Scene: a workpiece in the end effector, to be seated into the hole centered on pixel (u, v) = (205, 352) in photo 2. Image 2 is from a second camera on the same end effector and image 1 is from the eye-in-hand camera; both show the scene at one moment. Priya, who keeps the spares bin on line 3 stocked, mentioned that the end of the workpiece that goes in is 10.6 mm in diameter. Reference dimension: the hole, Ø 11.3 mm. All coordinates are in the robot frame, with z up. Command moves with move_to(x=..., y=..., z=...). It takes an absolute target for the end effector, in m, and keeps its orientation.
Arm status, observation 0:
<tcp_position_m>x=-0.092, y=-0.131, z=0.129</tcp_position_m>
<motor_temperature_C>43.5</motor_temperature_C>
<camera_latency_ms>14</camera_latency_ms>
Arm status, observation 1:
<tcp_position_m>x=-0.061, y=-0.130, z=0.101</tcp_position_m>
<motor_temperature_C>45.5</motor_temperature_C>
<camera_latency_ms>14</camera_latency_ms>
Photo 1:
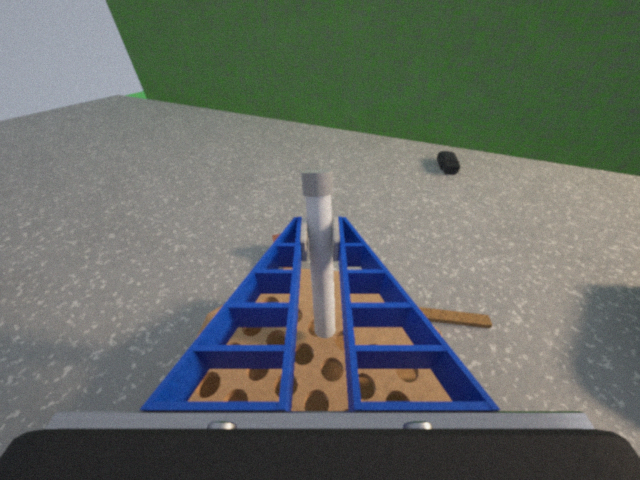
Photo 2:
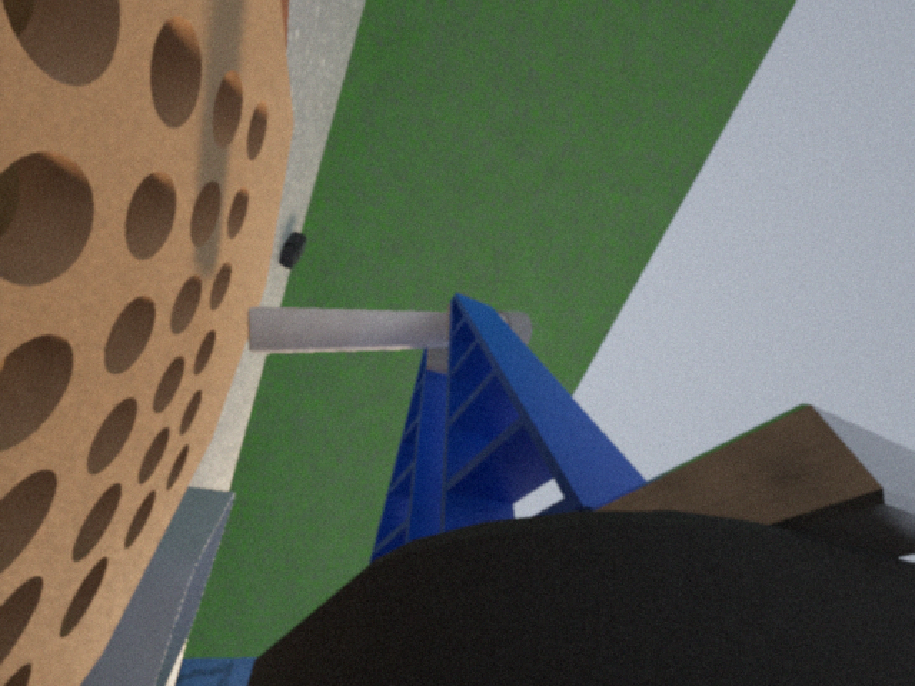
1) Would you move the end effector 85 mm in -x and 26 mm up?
move_to(x=-0.146, y=-0.130, z=0.127)
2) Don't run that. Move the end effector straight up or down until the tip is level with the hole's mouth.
move_to(x=-0.061, y=-0.130, z=0.093)
